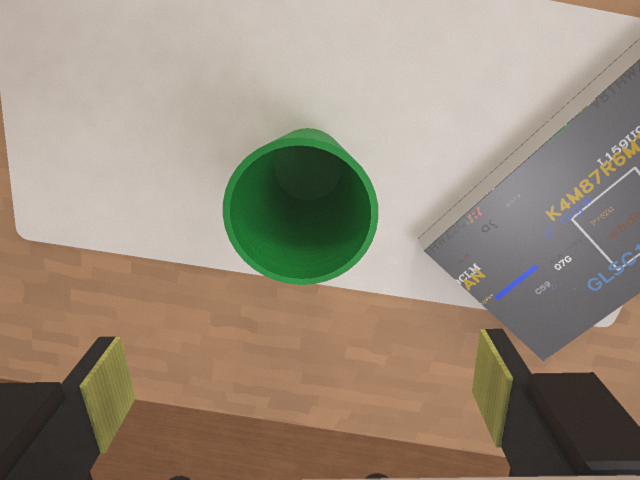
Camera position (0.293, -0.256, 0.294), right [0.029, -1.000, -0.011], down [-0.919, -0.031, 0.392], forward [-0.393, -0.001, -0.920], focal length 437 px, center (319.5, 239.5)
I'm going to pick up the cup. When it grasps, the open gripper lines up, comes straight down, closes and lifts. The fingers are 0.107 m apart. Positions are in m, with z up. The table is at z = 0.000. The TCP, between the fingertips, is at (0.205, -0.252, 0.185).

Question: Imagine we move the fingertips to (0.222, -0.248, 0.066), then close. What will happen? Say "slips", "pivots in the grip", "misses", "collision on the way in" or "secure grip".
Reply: secure grip

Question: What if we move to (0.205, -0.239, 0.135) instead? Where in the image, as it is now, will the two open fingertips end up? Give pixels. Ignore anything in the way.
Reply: (148, 286) and (405, 280)

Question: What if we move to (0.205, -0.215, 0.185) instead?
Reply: (10, 364) and (354, 357)

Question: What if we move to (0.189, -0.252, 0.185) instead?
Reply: (136, 407) and (466, 402)
